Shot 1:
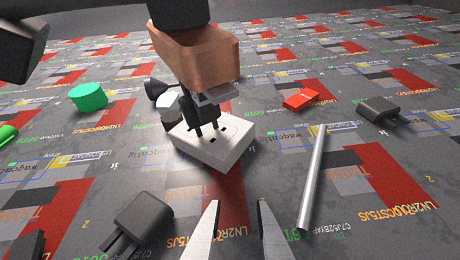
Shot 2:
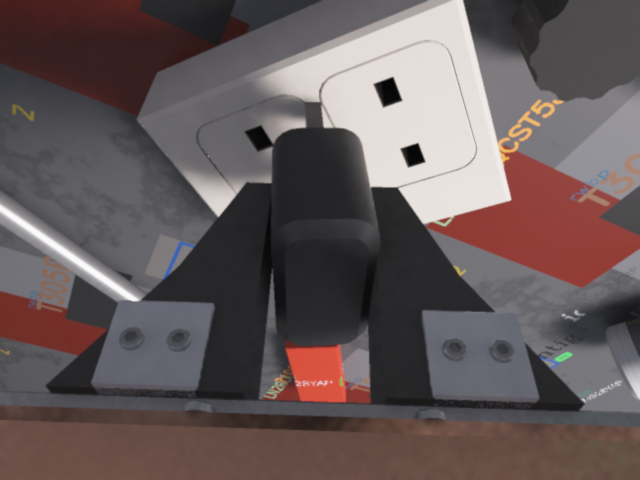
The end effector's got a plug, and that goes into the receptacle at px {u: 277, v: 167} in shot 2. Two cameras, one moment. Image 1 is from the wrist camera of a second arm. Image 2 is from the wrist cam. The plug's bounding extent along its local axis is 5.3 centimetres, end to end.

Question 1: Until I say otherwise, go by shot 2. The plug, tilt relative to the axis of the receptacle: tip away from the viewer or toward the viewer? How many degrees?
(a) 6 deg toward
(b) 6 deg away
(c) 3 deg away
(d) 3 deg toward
c
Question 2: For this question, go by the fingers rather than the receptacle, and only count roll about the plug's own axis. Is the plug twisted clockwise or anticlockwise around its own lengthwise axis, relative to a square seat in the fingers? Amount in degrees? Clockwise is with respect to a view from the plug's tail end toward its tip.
0 deg
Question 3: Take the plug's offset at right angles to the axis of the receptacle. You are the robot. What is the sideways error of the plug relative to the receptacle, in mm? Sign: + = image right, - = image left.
+9.2 mm
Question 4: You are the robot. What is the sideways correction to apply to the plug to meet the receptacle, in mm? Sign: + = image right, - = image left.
-9.2 mm
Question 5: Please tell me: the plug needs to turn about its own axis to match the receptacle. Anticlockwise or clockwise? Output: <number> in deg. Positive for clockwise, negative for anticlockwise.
-25
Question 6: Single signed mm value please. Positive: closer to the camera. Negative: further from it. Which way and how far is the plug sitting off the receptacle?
9.4
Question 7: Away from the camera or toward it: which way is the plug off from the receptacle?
toward
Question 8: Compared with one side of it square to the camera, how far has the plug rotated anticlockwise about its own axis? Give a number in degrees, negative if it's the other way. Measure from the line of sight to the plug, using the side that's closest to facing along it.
-5
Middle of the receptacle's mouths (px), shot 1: (218, 134)
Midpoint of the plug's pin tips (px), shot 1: (208, 132)
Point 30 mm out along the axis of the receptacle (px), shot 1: (215, 115)
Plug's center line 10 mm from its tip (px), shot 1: (206, 125)
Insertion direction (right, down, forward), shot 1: [0.07, 0.73, 0.68]
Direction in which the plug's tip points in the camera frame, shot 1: [0.14, 0.76, 0.63]
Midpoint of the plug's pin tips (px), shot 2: (312, 146)
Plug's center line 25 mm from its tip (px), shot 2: (317, 207)
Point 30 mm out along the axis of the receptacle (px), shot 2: (268, 244)
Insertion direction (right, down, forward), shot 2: [0.03, -0.74, 0.67]
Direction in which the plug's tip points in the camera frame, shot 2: [-0.06, -0.72, 0.70]
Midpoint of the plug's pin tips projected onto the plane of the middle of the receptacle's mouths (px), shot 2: (312, 144)
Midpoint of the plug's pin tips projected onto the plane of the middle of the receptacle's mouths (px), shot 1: (208, 132)
